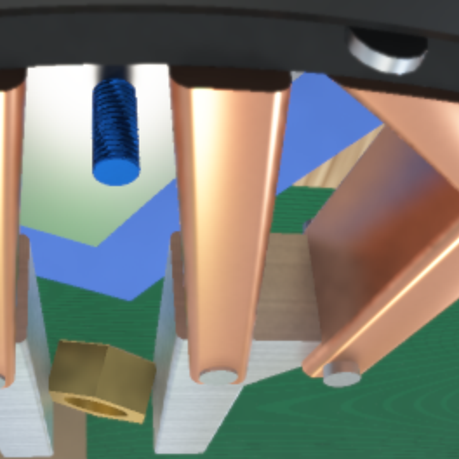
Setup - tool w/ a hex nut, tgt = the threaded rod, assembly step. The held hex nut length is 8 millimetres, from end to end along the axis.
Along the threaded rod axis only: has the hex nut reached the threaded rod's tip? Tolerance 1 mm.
no
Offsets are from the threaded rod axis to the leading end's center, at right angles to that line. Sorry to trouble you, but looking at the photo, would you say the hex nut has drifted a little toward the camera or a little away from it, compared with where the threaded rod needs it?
toward
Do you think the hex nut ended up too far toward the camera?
Yes
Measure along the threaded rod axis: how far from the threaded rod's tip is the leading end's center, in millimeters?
47.0 mm
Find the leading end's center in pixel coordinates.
[108, 357]
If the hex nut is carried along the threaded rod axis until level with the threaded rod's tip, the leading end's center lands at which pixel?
[104, 138]
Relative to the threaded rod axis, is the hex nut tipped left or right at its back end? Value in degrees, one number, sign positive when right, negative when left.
-16
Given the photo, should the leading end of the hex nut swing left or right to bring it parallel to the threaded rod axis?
left
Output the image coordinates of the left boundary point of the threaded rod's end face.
[92, 173]
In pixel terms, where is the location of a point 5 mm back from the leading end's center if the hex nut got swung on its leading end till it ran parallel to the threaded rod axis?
[109, 385]
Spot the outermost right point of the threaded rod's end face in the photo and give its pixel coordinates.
[140, 172]
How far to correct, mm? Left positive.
-2.2 mm
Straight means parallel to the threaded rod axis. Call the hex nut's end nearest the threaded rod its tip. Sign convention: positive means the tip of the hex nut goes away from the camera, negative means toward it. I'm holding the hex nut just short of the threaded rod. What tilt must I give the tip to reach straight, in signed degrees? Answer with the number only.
11
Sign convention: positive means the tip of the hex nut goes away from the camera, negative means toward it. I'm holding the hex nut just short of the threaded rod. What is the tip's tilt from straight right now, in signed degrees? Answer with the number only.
-11
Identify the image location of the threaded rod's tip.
[116, 173]
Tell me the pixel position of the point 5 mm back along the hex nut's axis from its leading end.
[100, 386]
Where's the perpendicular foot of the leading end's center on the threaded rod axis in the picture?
[122, 383]
